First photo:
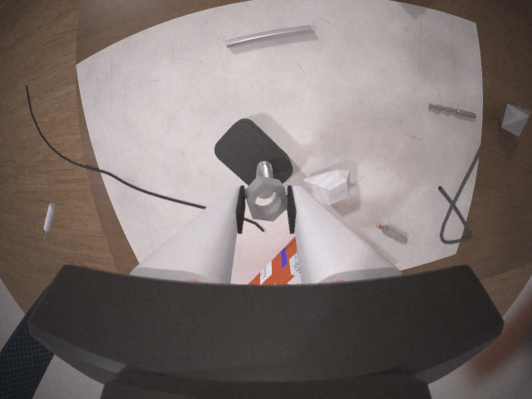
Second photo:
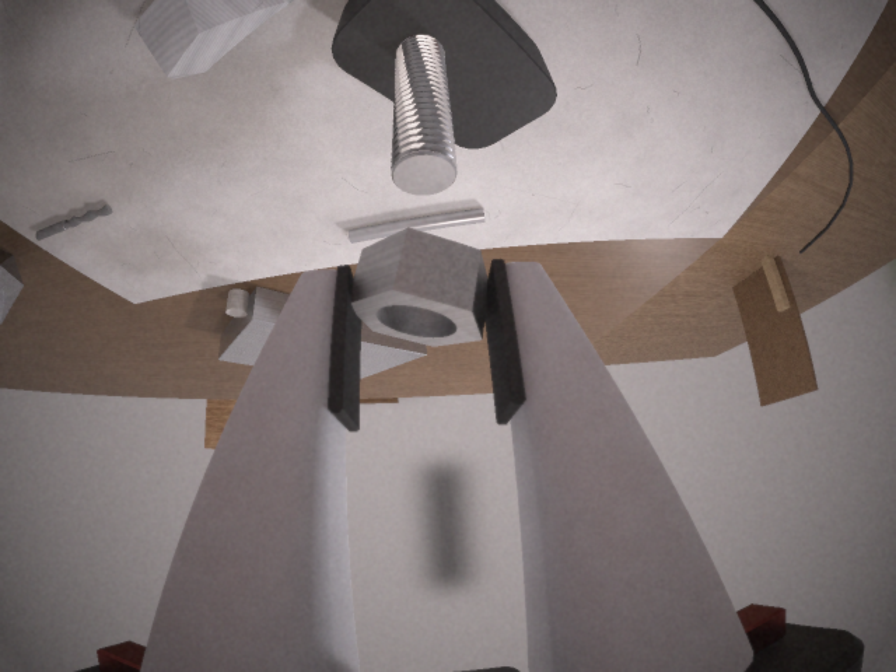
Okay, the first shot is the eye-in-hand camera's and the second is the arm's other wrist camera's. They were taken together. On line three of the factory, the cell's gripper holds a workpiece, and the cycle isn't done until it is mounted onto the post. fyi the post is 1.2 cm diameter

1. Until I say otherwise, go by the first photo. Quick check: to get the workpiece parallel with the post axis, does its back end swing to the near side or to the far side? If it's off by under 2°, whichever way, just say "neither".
neither
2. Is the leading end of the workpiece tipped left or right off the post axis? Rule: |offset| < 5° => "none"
left
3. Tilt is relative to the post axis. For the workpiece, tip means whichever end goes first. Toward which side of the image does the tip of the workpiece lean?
Left
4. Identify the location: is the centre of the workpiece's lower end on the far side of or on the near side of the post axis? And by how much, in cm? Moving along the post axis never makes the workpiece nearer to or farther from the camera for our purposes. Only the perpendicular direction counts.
near side, 0.4 cm
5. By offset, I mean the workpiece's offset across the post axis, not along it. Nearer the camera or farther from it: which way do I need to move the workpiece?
Farther from it.
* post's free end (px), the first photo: [264, 190]
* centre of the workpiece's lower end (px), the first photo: [263, 194]
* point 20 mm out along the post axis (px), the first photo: [263, 205]
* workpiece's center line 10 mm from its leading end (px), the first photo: [268, 202]
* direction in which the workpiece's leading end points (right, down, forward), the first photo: [-0.22, -0.42, 0.88]
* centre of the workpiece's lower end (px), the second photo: [427, 265]
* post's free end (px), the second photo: [424, 176]
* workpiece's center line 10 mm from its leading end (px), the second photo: [416, 321]
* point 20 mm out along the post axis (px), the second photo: [428, 275]
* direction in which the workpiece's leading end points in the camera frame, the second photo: [0.16, -0.93, 0.33]
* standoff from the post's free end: 1.6 cm
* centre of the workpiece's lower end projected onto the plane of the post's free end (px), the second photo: [424, 191]
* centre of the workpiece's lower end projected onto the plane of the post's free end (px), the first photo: [264, 183]
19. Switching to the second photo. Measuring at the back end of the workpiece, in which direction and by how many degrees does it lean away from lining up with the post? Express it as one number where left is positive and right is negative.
+12.5°
